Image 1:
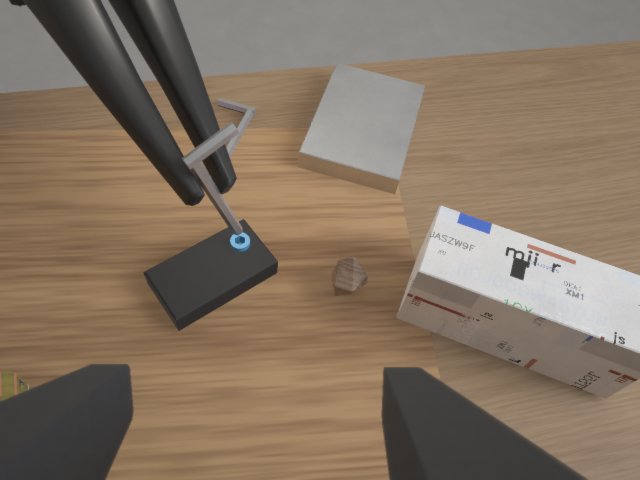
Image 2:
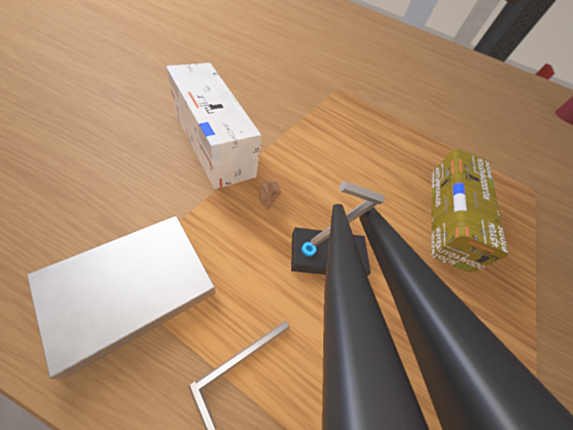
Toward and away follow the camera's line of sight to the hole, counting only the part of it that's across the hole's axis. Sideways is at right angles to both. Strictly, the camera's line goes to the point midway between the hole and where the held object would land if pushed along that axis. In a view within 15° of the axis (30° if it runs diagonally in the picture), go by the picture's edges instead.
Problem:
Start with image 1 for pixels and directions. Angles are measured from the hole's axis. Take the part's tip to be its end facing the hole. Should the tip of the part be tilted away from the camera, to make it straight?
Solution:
No

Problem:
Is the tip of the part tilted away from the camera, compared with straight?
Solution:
Yes

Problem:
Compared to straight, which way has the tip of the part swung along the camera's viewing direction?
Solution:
Away from the camera

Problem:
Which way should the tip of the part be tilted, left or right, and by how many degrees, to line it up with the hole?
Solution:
Left, 15 degrees

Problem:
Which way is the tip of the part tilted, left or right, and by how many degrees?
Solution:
Right, 15 degrees

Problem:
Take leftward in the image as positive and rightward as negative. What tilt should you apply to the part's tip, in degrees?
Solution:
15°
